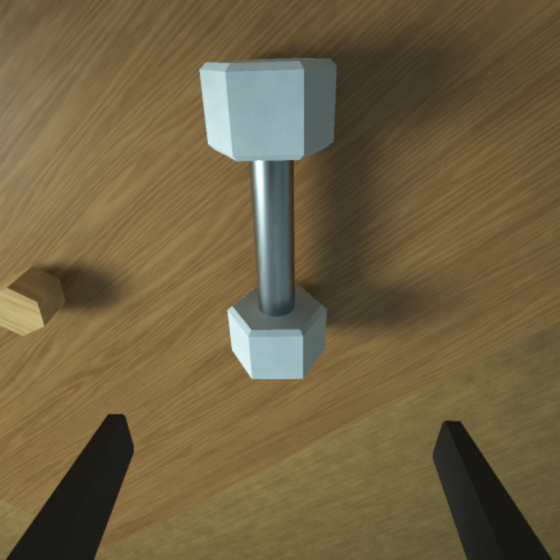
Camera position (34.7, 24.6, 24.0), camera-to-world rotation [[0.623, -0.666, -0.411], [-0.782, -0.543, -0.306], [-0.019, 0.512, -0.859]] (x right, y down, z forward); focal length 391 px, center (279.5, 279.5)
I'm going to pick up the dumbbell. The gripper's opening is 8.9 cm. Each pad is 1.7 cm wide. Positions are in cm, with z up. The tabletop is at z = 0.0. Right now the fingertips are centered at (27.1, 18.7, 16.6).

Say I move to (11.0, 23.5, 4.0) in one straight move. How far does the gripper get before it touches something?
All the way
